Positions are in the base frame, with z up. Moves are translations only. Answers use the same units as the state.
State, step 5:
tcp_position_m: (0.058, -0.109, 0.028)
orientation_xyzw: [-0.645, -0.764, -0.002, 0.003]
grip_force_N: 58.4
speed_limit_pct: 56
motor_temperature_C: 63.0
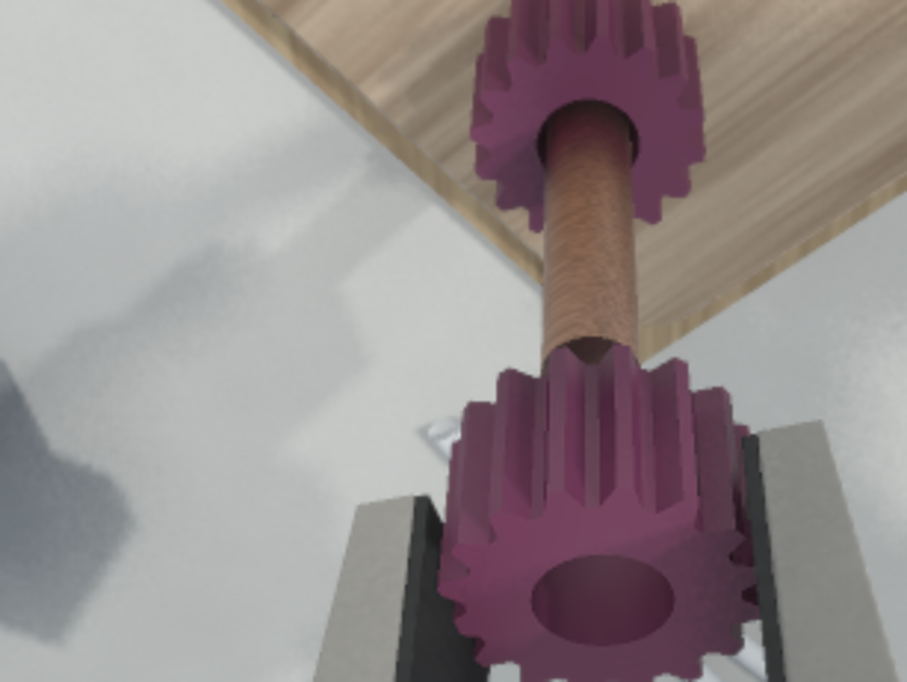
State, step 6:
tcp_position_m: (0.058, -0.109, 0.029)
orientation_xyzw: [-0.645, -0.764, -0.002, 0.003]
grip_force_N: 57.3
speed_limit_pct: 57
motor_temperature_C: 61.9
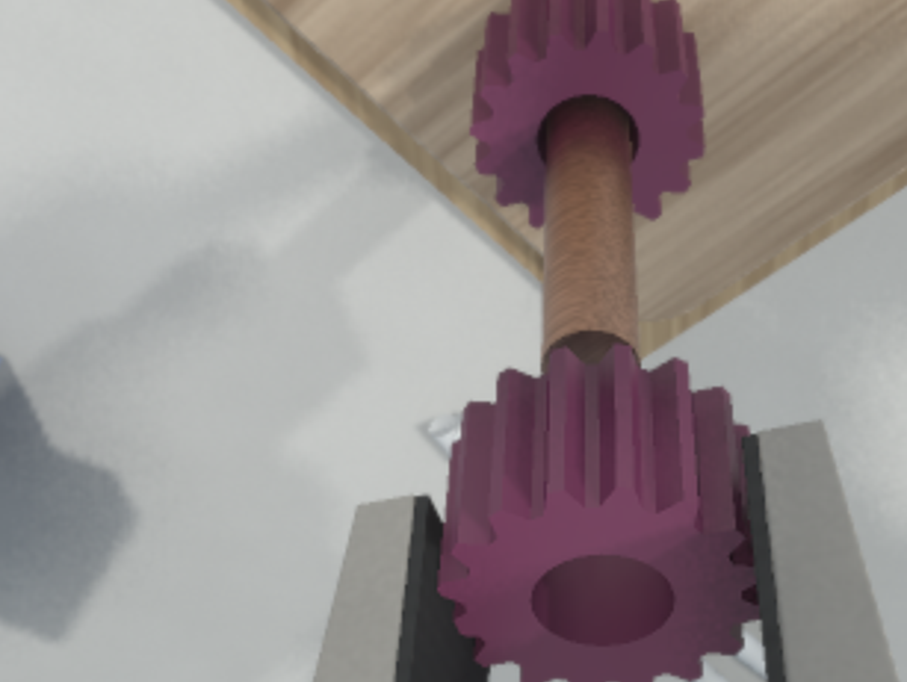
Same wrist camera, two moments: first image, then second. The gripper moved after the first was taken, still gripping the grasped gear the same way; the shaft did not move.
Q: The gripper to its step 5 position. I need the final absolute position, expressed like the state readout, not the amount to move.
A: (0.058, -0.109, 0.028)

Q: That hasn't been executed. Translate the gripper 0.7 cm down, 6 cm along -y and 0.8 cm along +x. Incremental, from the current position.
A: (0.008, -0.060, -0.007)
